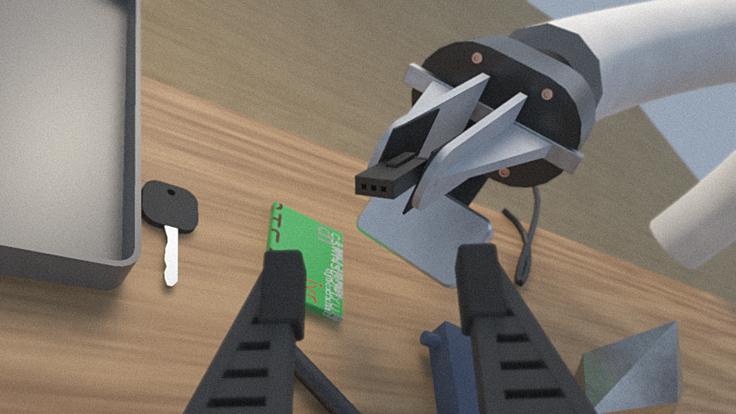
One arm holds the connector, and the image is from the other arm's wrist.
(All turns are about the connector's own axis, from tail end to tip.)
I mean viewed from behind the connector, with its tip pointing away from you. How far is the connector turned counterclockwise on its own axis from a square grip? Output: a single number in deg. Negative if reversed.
-25

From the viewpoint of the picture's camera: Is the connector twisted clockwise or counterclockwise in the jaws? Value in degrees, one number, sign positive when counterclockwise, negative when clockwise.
25
